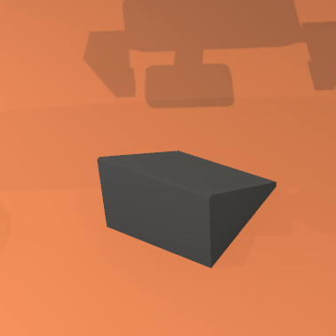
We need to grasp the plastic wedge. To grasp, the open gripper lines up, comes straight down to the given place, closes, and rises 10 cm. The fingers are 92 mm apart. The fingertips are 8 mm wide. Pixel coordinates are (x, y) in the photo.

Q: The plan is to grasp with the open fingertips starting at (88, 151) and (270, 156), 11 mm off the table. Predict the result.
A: It slips out of the fingers as they lift.
